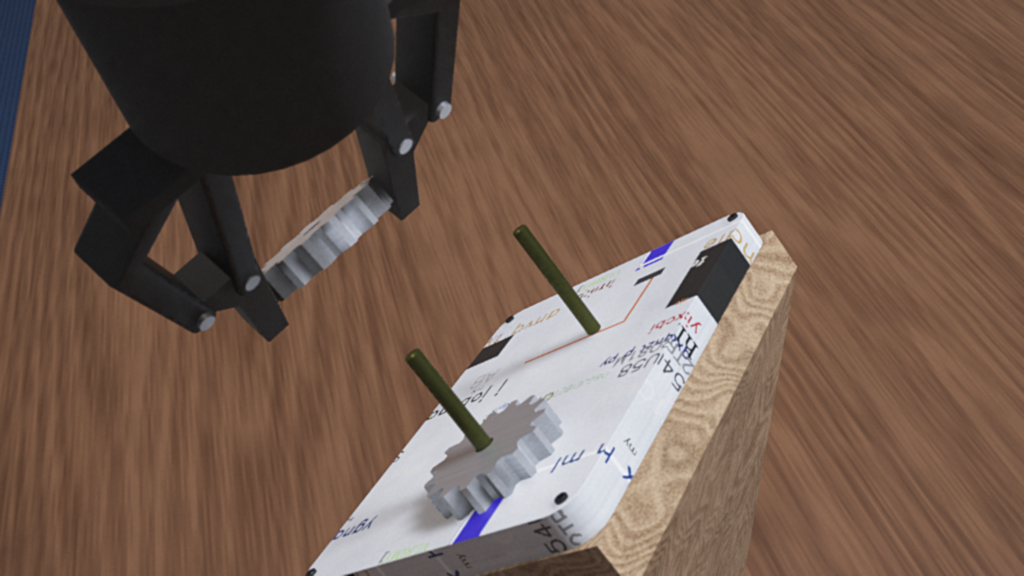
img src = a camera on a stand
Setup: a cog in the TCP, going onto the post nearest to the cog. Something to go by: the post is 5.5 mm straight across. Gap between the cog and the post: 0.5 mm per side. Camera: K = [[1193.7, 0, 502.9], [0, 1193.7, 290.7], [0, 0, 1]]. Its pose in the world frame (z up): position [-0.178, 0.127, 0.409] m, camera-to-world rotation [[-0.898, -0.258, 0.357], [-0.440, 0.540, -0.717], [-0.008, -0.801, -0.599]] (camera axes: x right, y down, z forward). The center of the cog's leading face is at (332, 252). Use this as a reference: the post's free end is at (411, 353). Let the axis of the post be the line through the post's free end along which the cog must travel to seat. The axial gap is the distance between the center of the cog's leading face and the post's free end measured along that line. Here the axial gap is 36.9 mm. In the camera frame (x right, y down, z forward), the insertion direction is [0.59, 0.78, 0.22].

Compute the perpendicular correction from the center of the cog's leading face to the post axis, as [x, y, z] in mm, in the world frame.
[0.1, 0.5, -0.1]
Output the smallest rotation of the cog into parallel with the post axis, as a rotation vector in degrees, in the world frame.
[1, -3, -1]
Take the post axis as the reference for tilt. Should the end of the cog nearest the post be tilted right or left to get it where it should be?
left
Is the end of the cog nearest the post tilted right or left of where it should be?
right
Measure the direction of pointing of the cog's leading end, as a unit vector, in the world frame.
[-0.69, -0.02, -0.72]
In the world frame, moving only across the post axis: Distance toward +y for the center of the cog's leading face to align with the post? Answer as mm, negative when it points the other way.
1
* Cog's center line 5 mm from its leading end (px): (321, 239)
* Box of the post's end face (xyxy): [405, 348, 417, 357]
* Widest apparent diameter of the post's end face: 15 px
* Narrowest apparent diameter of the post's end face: 3 px
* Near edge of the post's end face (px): (412, 354)
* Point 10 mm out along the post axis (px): (390, 326)
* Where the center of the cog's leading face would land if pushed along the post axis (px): (412, 352)
